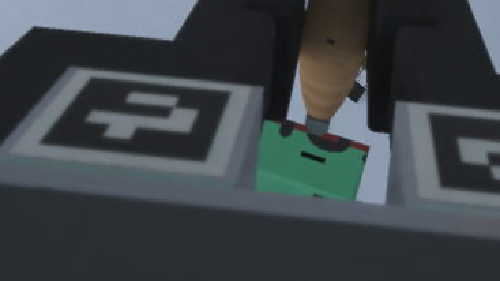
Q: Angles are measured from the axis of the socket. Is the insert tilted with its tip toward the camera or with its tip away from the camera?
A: It's tilted 5.6° with its tip toward the camera.

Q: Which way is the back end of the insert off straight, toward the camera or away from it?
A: Away from the camera, by 5.6°.

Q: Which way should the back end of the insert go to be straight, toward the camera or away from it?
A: Toward the camera, by 5.6°.

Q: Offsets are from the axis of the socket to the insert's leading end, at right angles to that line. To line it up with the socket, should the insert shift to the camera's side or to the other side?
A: the other side
